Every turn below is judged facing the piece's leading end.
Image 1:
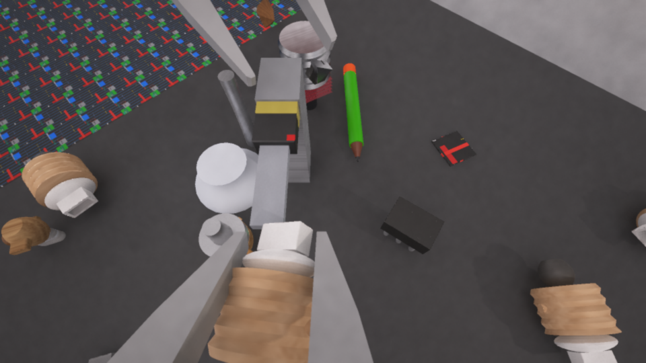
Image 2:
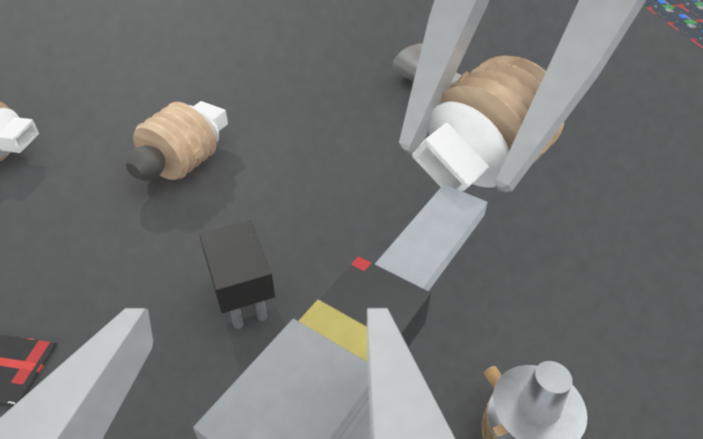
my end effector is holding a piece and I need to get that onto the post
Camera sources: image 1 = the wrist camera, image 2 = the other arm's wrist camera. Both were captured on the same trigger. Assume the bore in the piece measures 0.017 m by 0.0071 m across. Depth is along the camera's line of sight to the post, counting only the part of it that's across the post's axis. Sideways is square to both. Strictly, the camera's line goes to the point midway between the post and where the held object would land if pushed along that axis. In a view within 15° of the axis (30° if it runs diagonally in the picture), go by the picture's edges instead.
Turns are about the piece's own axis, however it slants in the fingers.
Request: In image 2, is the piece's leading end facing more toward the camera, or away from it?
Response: Toward
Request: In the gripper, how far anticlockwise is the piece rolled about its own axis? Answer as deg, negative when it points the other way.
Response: -28
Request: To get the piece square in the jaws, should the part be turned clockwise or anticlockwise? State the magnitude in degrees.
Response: 28° anticlockwise
